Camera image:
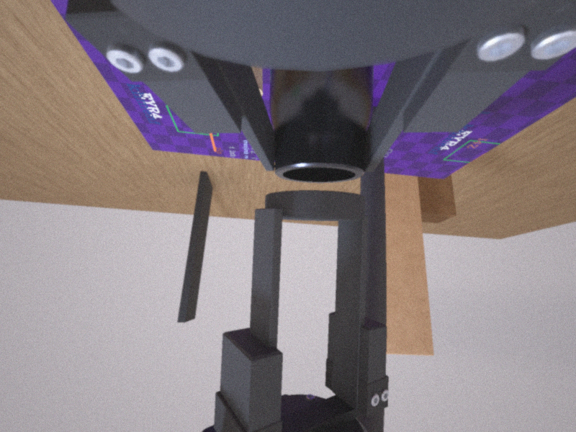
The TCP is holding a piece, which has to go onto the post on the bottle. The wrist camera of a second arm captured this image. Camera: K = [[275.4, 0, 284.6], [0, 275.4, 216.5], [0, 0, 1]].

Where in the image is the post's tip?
[318, 175]

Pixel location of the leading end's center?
[314, 197]

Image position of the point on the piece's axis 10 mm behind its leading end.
[313, 216]

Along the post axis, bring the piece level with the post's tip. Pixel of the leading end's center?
[314, 176]

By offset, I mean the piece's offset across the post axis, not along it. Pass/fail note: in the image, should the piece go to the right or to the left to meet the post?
To the right

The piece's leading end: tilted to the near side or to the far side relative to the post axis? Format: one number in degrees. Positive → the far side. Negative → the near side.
0

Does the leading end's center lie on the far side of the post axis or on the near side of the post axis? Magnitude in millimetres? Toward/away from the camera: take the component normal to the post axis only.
Hard to tell from this view: probably between 1.0 mm to the near side and 10.0 mm to the far side. I'd look again from closer, or from another side.

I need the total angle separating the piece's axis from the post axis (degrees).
0
